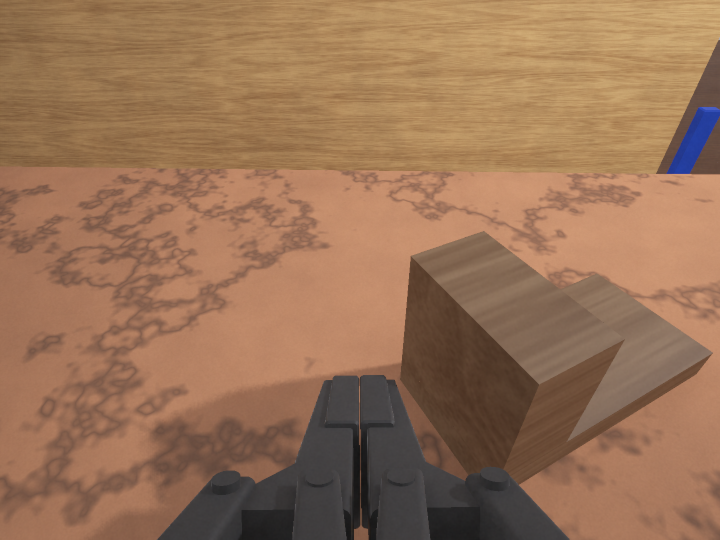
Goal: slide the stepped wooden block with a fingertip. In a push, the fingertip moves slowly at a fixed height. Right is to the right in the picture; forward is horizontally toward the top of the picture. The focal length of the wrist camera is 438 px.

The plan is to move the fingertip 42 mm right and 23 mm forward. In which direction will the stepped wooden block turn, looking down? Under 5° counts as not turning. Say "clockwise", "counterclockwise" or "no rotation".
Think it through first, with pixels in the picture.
The push goes from (359, 416) to (484, 354).
In the picture, it goes mostly right.
The center of mass is at (525, 359). Projected to the push's height, it's at (534, 334).
The push's line passes through the center of mass.
Pushing right, through the center of mass, slides it with almost no turn.
Answer: no rotation

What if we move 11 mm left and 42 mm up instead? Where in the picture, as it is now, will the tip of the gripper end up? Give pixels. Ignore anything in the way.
(311, 314)

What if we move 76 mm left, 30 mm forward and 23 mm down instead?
(159, 380)
